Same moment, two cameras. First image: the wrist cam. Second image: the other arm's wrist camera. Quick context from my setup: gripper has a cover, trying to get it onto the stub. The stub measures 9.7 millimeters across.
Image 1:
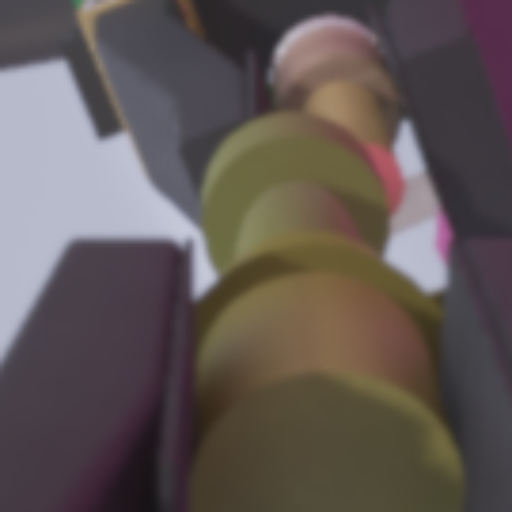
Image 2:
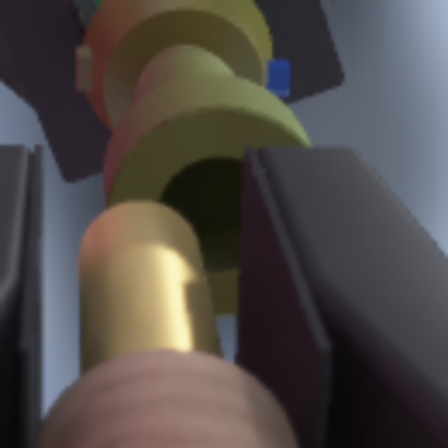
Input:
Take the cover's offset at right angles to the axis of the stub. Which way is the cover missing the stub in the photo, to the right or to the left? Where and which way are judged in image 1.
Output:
It's missing it to the left.

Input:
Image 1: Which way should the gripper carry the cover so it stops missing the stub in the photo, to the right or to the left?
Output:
It should carry it to the right.
